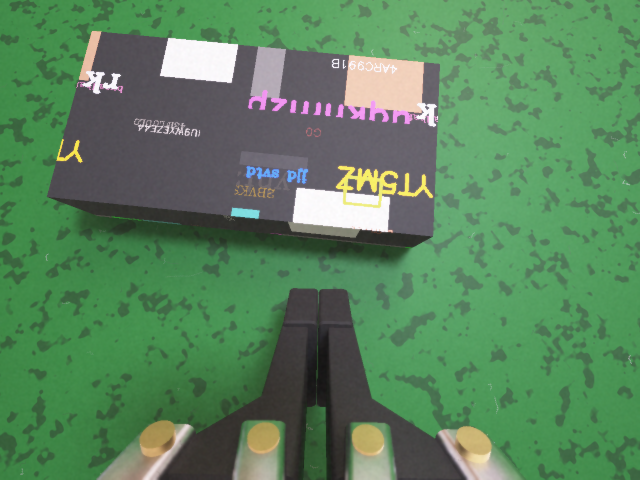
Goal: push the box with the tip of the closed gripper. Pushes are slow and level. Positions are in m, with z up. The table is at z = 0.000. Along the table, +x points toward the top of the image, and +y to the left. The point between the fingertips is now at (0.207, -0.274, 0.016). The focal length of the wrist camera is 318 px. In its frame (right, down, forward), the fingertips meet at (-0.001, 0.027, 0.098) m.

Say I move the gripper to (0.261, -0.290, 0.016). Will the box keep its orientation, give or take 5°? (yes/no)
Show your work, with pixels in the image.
The push goes from (317, 326) to (366, 162).
In the image, it goes mostly up.
The center of mass is at (258, 144). Projected to the push's height, it's at (256, 138).
The push's line passes right of the center of mass.
Pushing up, right of the center of mass, turns it counterclockwise.
Answer: no
